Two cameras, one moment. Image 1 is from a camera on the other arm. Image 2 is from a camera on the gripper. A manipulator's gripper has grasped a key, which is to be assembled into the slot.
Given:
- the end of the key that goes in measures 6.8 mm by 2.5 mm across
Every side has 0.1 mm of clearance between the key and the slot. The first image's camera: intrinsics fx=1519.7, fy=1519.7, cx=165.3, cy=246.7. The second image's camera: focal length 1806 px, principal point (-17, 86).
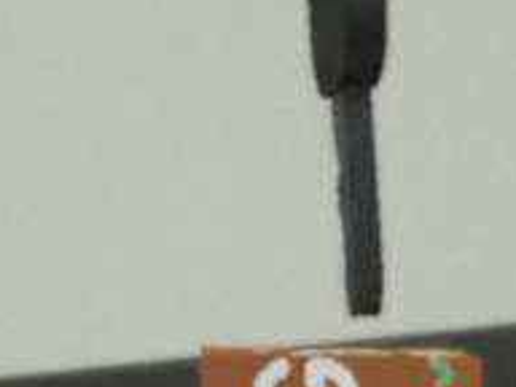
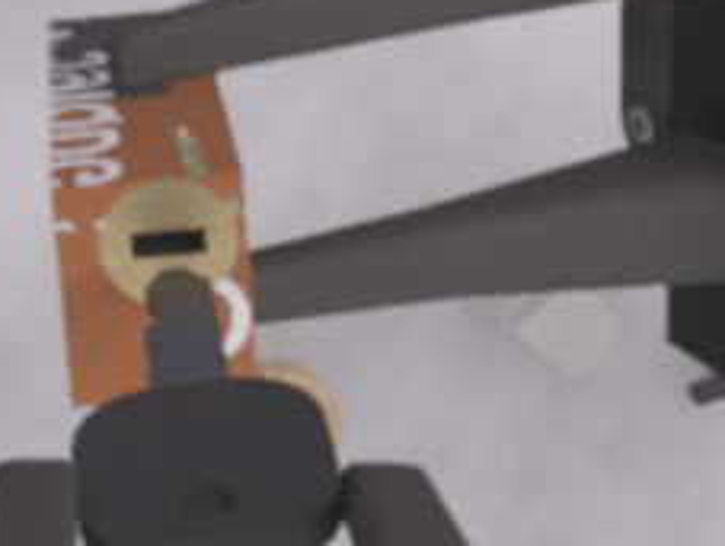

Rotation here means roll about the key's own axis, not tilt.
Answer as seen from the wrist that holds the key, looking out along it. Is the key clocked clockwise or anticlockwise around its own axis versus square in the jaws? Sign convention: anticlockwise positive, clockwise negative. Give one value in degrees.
9
